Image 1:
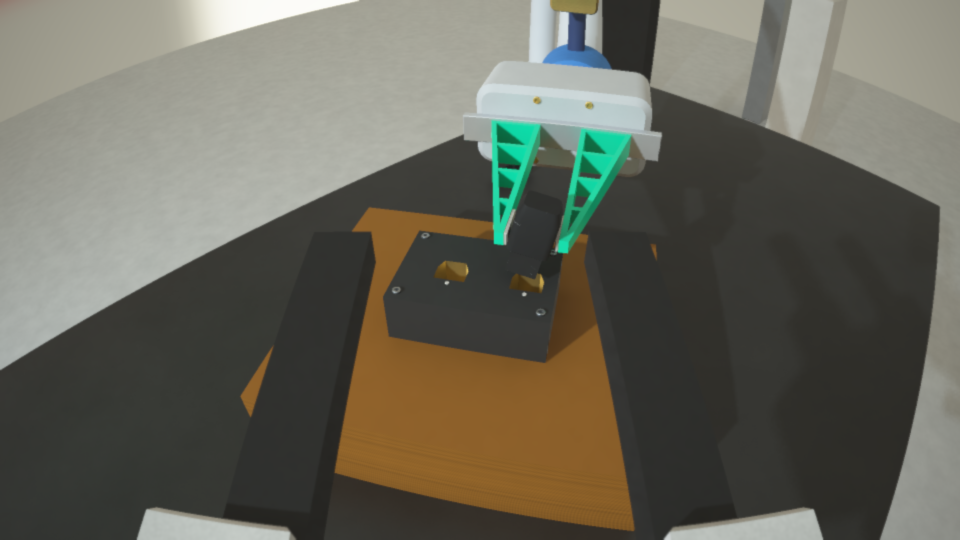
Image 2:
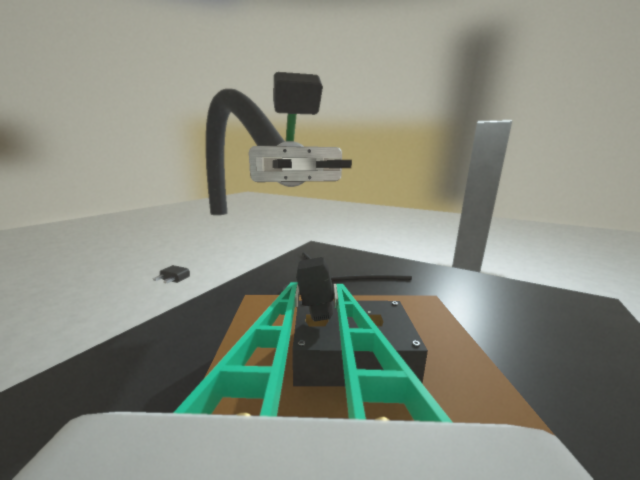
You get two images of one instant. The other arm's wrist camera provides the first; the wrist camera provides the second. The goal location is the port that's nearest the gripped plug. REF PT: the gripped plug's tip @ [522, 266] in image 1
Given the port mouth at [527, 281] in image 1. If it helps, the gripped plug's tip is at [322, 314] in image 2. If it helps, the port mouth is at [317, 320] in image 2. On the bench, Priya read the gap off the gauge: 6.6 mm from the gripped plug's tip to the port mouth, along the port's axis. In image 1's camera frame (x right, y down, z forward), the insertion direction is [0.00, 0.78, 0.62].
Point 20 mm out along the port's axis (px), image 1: [529, 249]
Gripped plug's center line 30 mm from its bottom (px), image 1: [537, 219]
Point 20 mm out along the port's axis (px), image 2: [317, 295]
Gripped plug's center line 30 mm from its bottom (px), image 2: [313, 276]
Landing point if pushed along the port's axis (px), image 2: [321, 322]
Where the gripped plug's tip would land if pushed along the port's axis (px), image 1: [521, 276]
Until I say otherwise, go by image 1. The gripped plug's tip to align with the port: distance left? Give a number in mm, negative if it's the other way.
-3.1
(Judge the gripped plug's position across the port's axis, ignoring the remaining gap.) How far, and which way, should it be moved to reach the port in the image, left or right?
3.1 mm right
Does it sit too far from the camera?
Yes.
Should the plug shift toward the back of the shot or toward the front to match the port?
Toward the front
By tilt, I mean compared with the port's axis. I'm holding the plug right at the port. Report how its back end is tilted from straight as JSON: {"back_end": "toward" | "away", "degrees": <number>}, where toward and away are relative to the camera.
{"back_end": "toward", "degrees": 2}
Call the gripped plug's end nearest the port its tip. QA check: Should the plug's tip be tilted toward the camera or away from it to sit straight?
The tip should be tilted 2° toward the camera.
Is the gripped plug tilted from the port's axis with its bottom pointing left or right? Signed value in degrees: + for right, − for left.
-11
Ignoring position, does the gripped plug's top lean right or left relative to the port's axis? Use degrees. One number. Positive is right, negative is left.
+11
